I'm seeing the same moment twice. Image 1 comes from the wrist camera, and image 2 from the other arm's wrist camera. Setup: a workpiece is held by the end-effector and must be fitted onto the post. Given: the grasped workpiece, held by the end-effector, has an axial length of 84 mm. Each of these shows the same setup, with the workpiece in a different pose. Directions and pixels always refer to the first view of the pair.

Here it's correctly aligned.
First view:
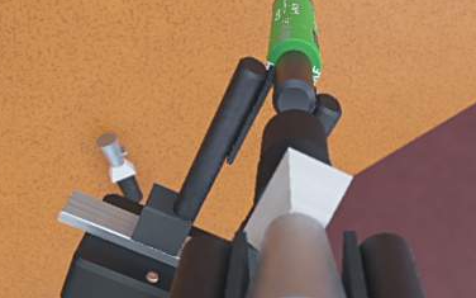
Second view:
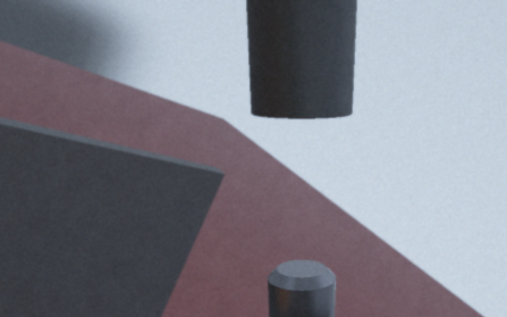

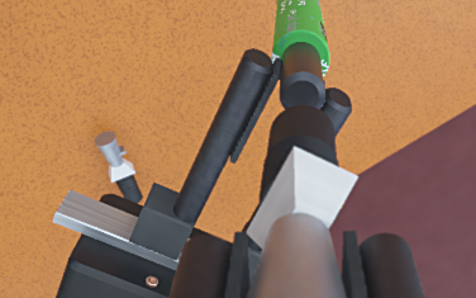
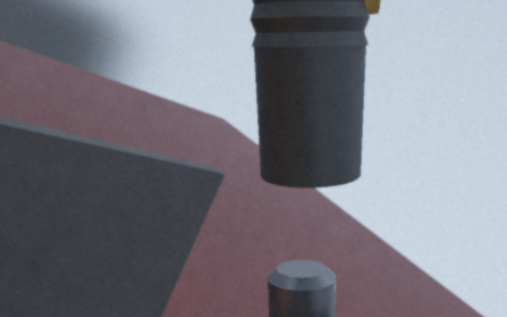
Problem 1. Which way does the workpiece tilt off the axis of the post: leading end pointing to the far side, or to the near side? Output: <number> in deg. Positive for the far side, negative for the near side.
-1

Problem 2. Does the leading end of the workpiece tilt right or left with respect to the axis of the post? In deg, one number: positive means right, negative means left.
2

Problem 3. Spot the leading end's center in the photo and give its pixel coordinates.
x=302, y=135

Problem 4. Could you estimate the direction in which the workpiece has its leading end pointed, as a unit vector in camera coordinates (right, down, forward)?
[0.07, -0.56, 0.82]

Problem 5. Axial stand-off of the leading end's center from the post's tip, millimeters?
19.6 mm
